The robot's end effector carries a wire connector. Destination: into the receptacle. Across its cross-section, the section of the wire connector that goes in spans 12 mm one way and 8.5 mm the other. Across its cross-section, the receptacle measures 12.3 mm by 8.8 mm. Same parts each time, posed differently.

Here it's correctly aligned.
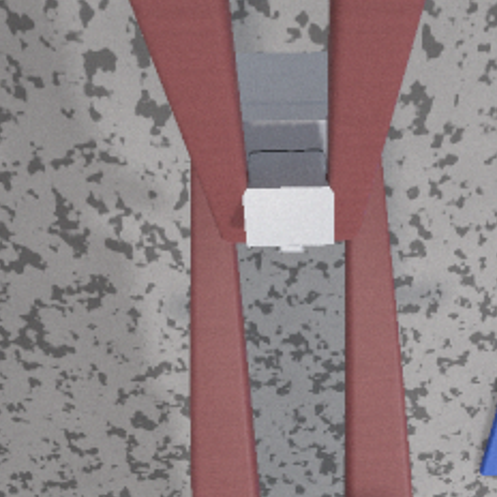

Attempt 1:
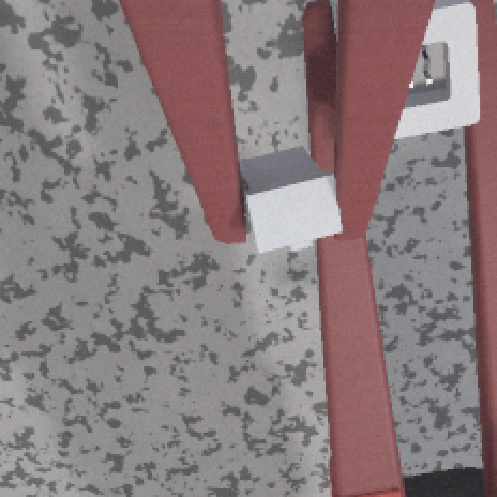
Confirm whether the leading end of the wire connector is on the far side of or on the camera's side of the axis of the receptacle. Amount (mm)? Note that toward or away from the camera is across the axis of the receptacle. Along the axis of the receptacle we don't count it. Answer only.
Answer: 9 mm to the far side

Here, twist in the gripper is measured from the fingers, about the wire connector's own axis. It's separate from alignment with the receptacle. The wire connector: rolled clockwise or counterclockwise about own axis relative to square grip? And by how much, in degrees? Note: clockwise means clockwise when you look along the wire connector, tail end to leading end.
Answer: 7.7° counterclockwise

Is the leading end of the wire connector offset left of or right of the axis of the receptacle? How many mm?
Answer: 25 mm left
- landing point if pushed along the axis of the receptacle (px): (273, 165)

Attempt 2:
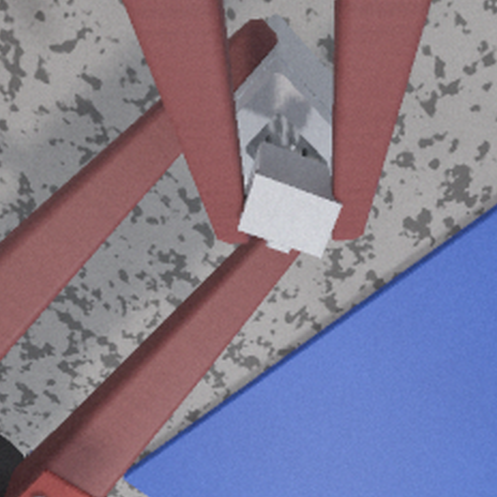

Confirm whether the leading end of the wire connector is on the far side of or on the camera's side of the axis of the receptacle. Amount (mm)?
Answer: 0 mm

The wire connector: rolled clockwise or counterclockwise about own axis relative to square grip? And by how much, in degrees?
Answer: 21.7° clockwise

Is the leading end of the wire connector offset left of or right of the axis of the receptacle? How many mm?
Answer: 0 mm

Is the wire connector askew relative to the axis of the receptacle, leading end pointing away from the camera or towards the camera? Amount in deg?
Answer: 0.0°
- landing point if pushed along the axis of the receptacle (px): (286, 157)

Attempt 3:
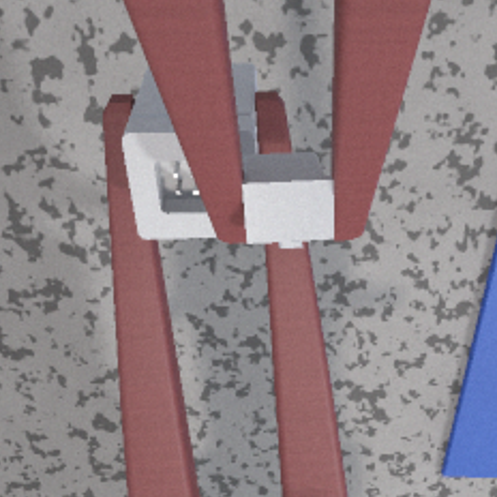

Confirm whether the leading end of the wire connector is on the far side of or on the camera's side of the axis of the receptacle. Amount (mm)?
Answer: 4 mm to the camera's side

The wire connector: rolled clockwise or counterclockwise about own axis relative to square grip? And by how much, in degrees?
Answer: 0.1° counterclockwise

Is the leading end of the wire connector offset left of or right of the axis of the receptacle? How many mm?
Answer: 14 mm right

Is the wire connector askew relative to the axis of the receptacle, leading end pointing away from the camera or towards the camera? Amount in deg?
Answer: 4.4° away
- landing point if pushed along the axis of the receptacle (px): (281, 172)

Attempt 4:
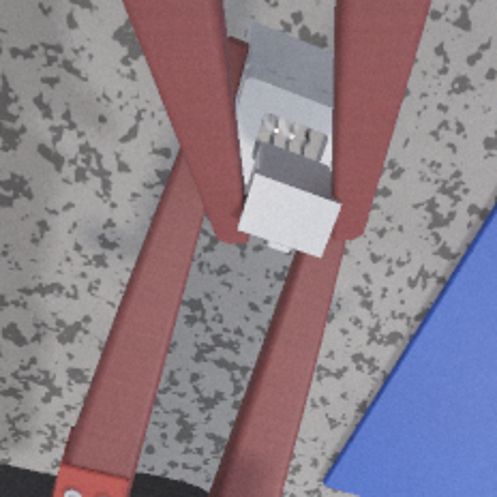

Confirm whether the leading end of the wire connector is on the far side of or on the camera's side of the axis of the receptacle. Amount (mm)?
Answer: 2 mm to the camera's side

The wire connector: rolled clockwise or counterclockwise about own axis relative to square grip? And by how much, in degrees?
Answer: 21.3° clockwise

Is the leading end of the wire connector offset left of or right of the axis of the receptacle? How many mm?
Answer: 0 mm

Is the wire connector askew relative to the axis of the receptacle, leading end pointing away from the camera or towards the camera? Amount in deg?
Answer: 0.1° away
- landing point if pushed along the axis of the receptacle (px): (286, 137)

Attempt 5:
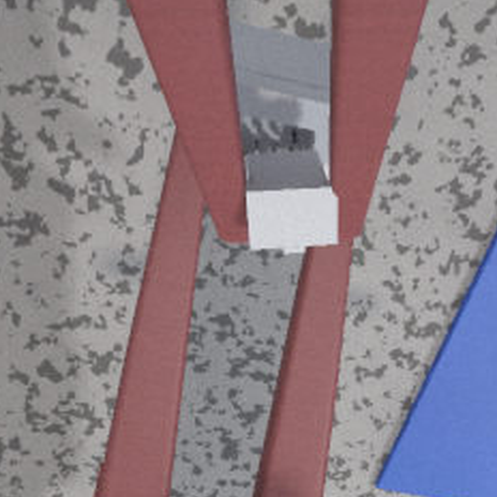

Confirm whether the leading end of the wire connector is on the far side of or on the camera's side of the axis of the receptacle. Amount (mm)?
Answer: 2 mm to the far side

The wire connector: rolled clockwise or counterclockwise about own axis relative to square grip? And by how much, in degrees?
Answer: 0.1° clockwise

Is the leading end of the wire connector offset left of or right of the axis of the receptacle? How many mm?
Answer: 1 mm right

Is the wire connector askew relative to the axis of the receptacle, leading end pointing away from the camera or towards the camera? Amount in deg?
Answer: 1.2° towards
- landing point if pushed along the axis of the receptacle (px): (282, 159)

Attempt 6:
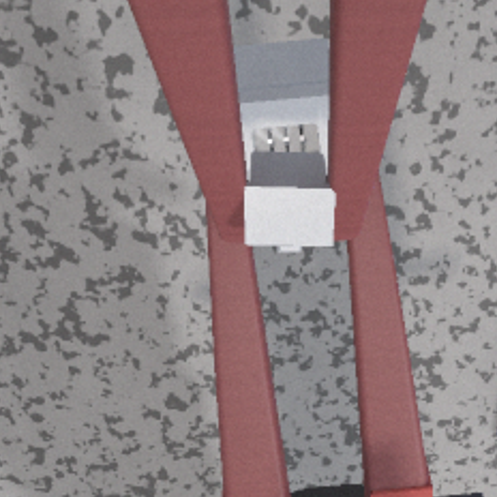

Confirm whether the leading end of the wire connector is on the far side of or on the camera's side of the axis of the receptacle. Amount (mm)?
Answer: 3 mm to the camera's side

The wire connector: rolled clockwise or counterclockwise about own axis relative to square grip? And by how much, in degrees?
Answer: 3.2° clockwise

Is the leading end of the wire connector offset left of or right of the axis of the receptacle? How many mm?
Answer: 0 mm

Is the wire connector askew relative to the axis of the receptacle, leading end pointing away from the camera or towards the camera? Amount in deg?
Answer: 0.0°
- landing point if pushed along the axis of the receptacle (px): (285, 131)

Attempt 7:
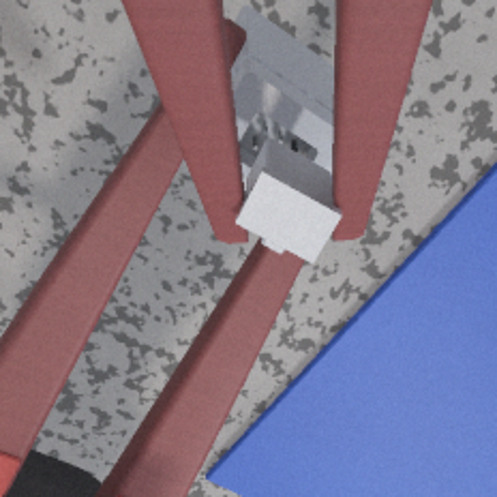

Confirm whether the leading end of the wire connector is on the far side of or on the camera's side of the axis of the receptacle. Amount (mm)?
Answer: 1 mm to the far side

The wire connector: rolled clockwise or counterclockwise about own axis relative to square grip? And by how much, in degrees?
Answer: 30.6° clockwise

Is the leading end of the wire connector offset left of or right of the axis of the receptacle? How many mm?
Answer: 2 mm right

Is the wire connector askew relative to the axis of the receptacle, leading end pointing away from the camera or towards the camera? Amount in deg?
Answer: 0.7° away
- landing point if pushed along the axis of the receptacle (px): (286, 156)
